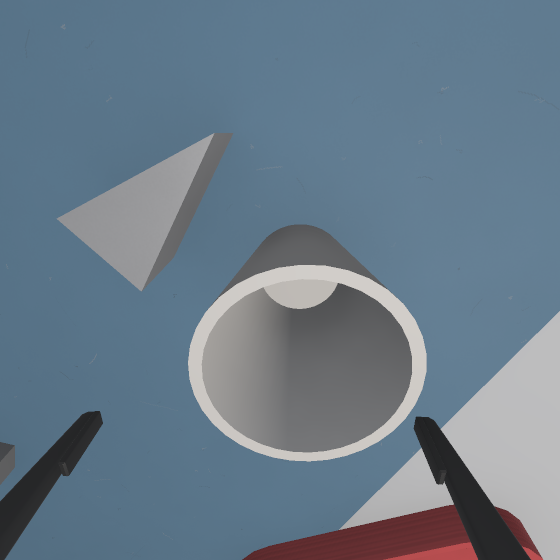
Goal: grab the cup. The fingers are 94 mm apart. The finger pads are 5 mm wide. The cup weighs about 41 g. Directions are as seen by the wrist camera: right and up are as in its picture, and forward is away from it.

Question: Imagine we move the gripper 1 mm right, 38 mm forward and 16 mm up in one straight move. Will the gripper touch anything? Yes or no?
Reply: No

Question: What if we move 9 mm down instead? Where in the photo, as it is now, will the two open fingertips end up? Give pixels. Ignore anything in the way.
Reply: [102, 447] and [414, 453]

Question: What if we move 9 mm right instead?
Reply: [131, 416] and [444, 421]

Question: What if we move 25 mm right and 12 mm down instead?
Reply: [184, 455] and [498, 461]

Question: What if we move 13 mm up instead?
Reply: [102, 374] and [414, 378]

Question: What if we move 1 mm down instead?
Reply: [102, 420] and [414, 425]
